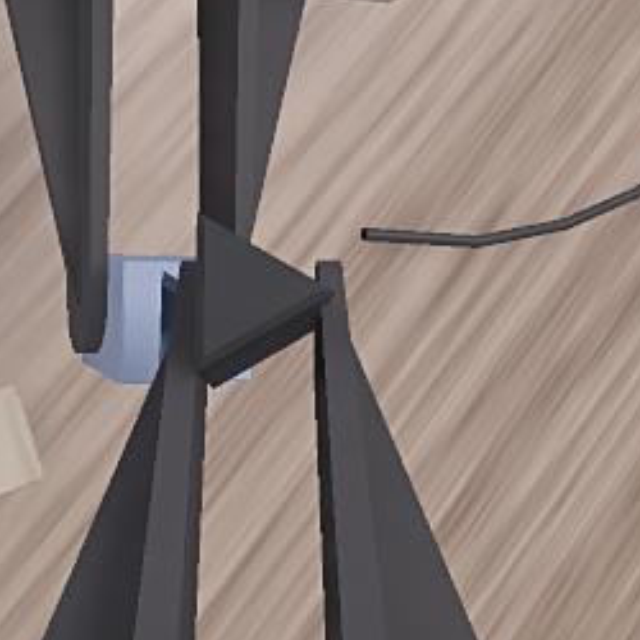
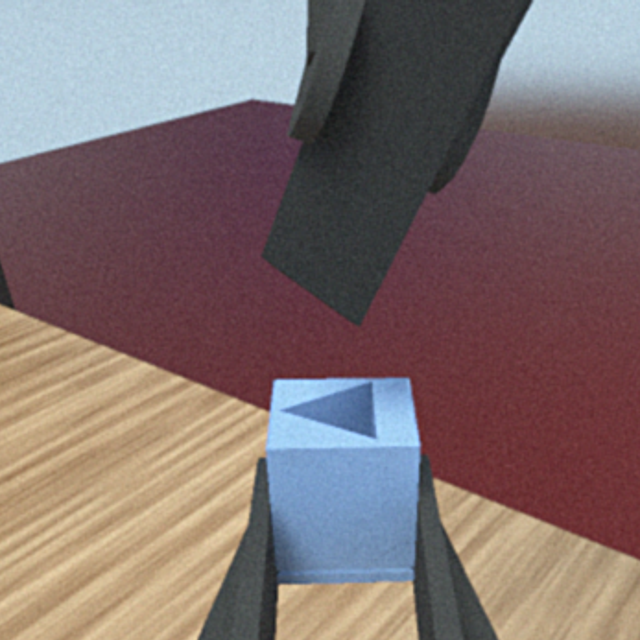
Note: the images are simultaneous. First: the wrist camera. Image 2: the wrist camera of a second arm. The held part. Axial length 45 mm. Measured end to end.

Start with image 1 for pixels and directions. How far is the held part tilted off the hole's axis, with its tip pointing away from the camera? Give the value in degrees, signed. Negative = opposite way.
24
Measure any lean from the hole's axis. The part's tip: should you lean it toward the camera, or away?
toward
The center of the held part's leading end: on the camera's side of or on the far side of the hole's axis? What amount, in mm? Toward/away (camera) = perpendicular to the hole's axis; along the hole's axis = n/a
far side, 1.6 mm
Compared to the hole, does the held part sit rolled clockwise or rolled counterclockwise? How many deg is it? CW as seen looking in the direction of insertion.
0°
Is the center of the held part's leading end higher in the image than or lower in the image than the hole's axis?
higher
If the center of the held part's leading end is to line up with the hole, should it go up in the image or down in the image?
down
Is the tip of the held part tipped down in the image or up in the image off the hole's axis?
down
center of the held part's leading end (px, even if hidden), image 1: [247, 331]
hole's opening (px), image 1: [189, 322]
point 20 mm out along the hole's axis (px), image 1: [235, 337]
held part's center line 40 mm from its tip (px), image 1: [243, 296]
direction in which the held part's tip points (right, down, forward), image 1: [-0.04, 0.16, 0.99]
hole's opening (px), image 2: [342, 409]
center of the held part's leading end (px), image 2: [325, 284]
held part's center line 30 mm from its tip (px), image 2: [422, 66]
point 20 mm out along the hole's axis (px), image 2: [340, 281]
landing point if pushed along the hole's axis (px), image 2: [329, 412]
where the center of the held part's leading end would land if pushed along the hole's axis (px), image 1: [201, 317]
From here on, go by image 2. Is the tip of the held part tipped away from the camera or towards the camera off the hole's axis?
away
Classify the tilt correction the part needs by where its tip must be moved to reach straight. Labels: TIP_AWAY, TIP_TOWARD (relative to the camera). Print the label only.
TIP_TOWARD
